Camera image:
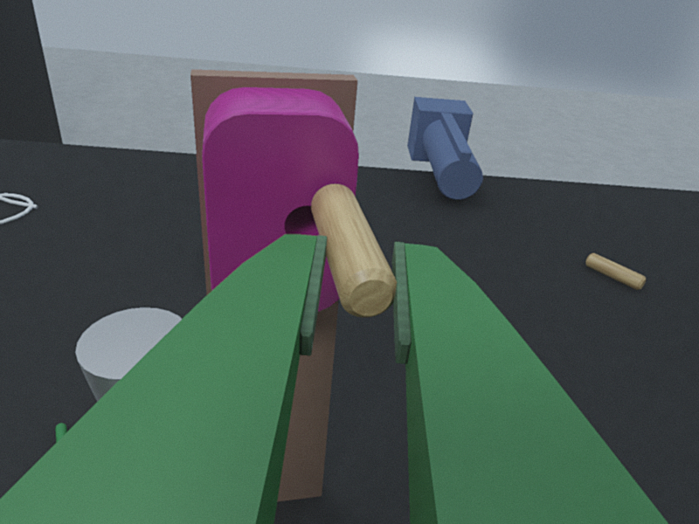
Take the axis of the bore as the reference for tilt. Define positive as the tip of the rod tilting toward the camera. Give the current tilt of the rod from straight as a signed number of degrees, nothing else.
-2
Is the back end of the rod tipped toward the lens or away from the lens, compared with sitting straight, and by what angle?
Toward the lens, 2°
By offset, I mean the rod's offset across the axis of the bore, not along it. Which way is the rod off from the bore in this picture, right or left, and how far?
Right, 8 mm
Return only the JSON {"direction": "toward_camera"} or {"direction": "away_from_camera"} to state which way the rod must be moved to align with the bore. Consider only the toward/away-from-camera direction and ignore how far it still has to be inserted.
{"direction": "away_from_camera"}
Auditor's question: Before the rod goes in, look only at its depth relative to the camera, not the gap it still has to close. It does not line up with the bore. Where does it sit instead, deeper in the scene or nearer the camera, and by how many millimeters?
Nearer the camera, 5 mm
